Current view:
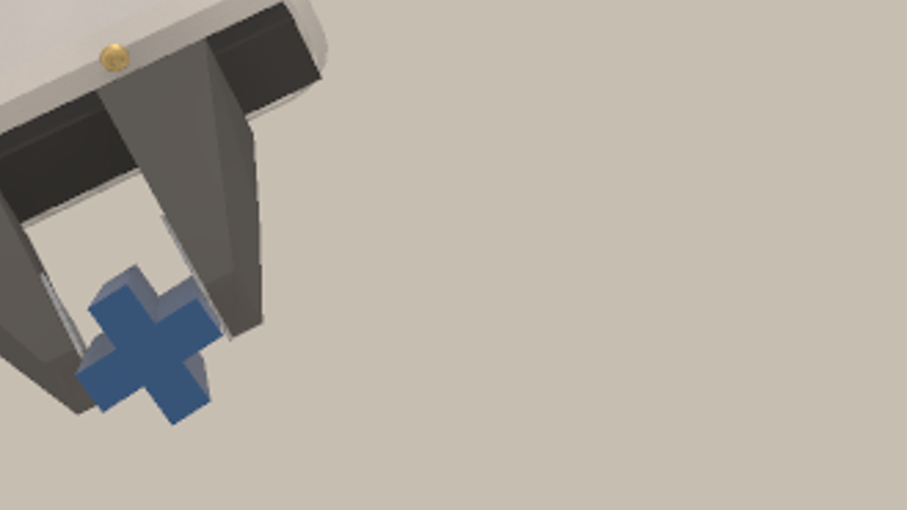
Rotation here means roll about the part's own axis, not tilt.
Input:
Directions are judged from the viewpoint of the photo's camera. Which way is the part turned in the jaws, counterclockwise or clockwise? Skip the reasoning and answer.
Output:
counterclockwise
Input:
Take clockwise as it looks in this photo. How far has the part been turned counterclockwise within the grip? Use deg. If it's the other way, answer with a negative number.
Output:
6.3
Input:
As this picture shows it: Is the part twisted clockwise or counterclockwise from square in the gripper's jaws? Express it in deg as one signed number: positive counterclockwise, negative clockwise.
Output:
6.3
